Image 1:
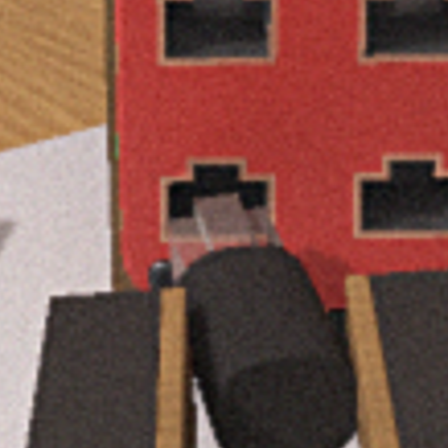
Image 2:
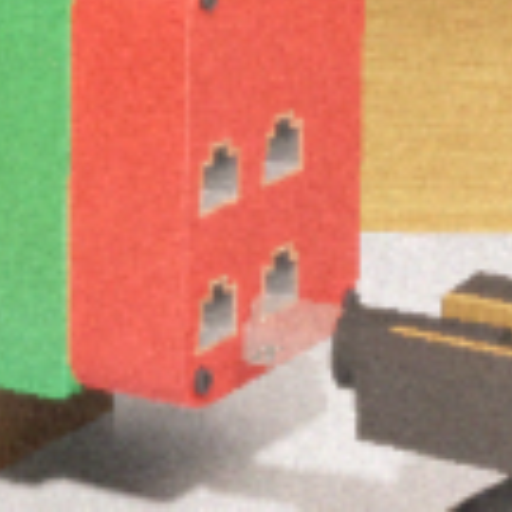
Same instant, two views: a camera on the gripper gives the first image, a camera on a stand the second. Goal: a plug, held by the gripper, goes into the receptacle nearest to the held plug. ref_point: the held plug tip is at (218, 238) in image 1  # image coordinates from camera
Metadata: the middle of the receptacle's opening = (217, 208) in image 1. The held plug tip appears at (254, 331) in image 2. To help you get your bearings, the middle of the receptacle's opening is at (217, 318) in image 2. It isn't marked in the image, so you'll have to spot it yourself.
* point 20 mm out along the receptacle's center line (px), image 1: (224, 282)
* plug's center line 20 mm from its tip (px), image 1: (249, 316)
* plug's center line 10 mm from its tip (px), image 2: (314, 340)
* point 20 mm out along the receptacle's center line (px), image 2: (330, 340)
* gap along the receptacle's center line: 6.8 mm
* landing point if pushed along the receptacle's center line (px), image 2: (216, 323)
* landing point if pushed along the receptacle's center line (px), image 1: (216, 214)
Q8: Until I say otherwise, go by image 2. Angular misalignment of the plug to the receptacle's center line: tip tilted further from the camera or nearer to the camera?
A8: nearer
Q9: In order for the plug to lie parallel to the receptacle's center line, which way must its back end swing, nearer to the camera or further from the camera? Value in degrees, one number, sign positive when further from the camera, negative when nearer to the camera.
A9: -7
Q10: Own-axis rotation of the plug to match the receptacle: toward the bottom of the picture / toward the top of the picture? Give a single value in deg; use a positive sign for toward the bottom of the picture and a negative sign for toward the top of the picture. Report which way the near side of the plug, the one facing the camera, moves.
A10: -4
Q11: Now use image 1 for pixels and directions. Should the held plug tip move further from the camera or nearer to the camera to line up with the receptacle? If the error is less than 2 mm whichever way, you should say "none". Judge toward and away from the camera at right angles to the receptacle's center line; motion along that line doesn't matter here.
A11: none
